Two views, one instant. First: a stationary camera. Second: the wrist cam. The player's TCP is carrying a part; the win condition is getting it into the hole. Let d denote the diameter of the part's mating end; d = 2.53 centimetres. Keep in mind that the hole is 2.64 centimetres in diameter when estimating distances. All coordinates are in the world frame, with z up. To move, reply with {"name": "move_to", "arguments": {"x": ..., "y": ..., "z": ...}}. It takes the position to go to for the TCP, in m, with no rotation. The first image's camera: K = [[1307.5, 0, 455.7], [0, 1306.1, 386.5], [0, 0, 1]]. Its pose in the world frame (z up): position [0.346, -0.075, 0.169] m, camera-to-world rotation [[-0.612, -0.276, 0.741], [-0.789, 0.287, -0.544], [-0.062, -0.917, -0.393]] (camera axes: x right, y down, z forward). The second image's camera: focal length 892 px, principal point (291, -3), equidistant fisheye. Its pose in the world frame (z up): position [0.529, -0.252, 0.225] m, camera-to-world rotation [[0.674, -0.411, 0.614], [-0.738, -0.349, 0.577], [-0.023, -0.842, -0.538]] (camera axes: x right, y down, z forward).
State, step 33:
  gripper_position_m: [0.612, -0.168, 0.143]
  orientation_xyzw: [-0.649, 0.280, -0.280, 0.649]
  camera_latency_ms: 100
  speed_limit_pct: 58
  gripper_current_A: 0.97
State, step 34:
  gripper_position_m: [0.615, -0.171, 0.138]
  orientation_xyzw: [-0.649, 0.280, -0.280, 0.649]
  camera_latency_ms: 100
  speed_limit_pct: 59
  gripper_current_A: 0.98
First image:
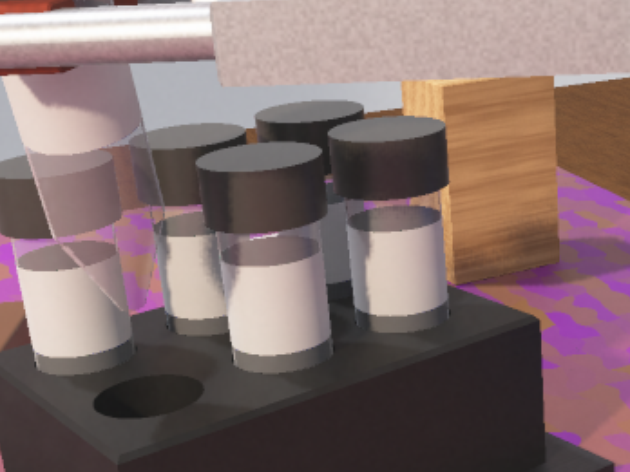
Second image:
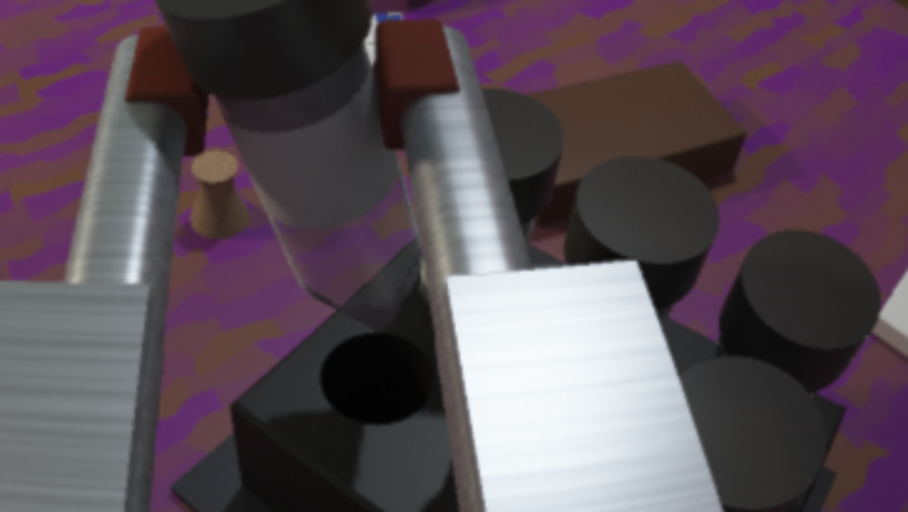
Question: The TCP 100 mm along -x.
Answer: {"name": "move_to", "arguments": {"x": 0.515, "y": -0.171, "z": 0.138}}
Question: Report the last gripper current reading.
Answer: 0.98 A
